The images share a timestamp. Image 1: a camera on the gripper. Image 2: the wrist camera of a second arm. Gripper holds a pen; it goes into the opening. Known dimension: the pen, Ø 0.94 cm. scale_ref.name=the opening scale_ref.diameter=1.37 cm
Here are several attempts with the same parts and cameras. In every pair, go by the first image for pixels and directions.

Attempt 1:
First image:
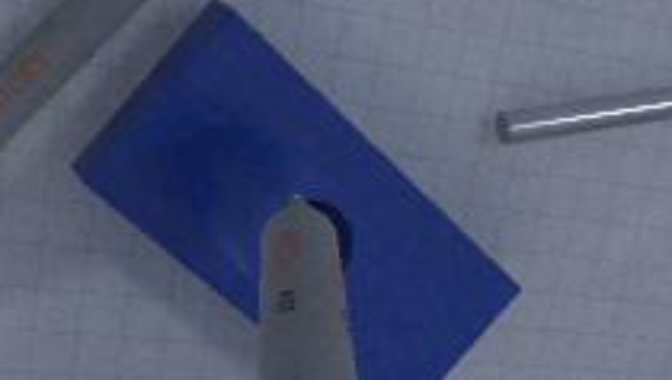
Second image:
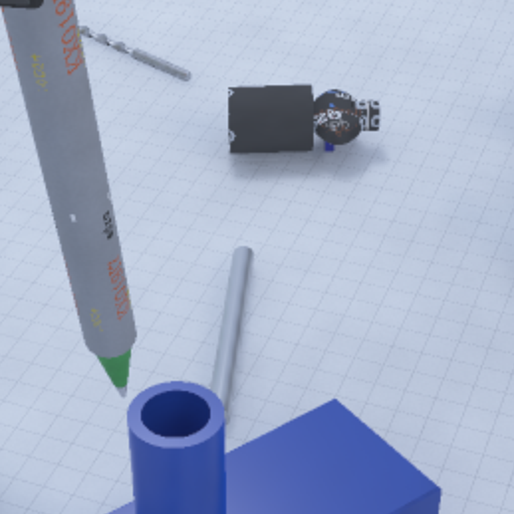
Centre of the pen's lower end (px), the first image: (296, 197)
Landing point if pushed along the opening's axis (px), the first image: (282, 186)
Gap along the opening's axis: 7 mm

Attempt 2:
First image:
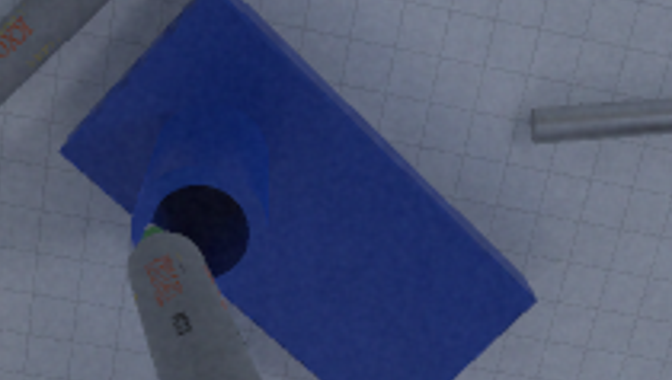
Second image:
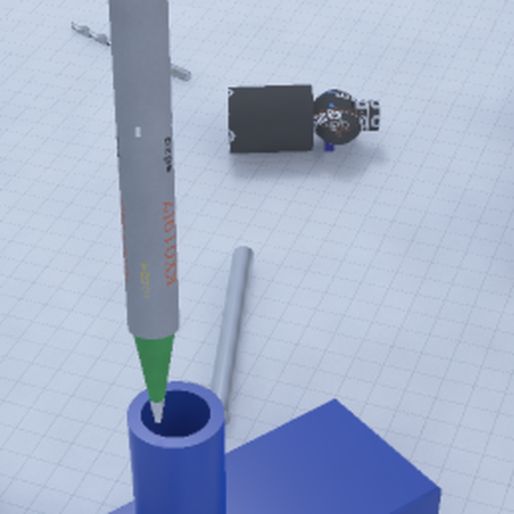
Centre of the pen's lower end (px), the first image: (150, 227)
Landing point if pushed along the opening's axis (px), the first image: (152, 219)
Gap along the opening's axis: 4 mm

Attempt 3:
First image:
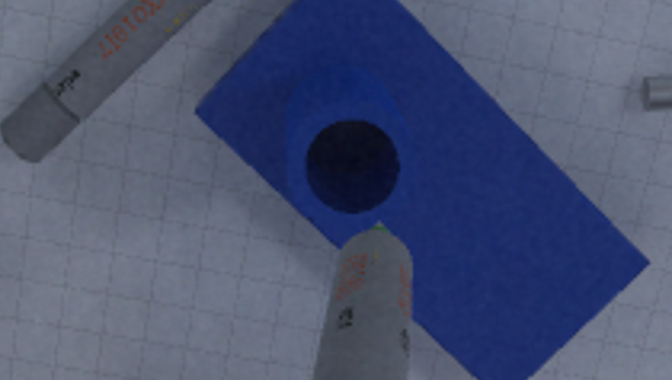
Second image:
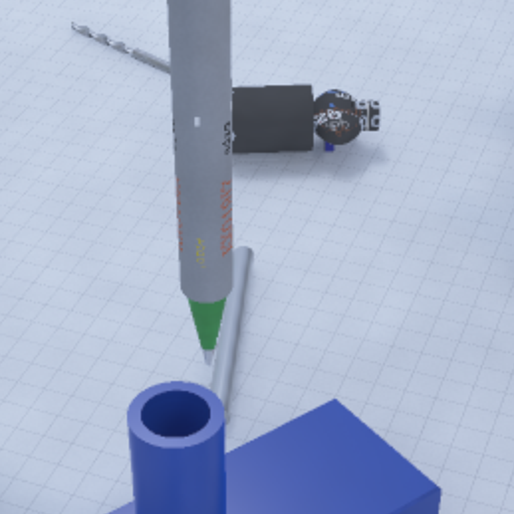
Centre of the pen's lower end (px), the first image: (379, 225)
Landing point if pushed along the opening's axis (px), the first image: (375, 208)
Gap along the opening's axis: 11 mm

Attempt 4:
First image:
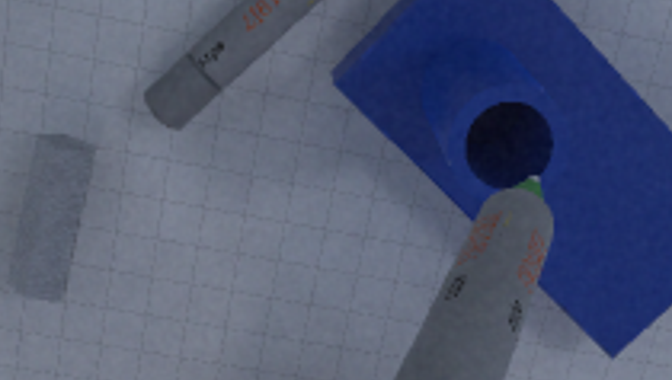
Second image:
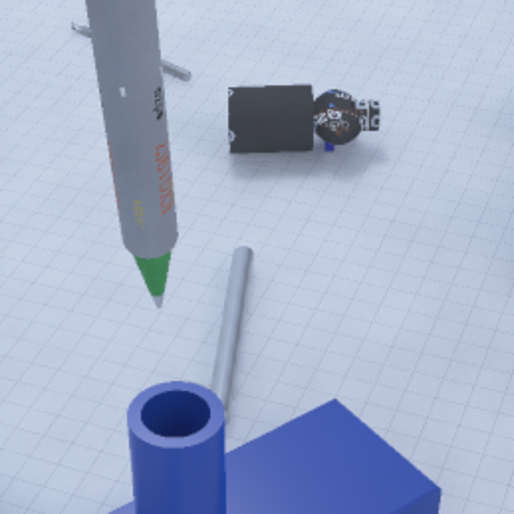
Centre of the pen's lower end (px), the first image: (535, 178)
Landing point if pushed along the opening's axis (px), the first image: (505, 134)
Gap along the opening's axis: 27 mm

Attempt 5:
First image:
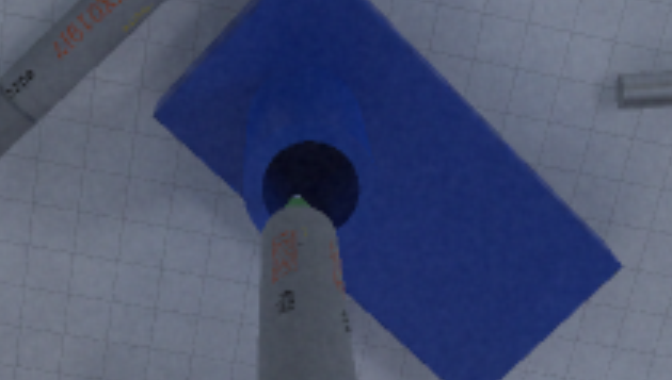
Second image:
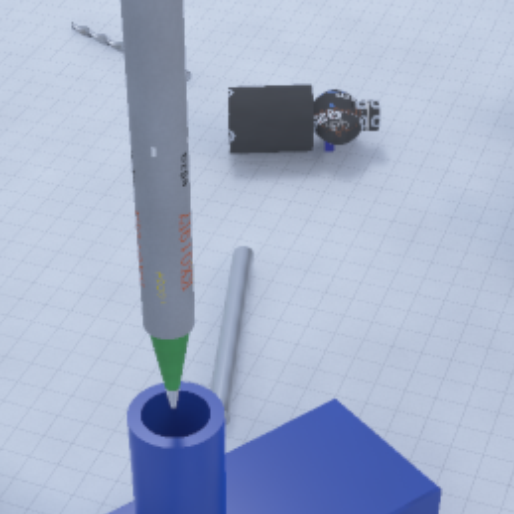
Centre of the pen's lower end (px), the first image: (296, 197)
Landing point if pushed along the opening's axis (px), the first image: (296, 190)
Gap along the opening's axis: 4 mm
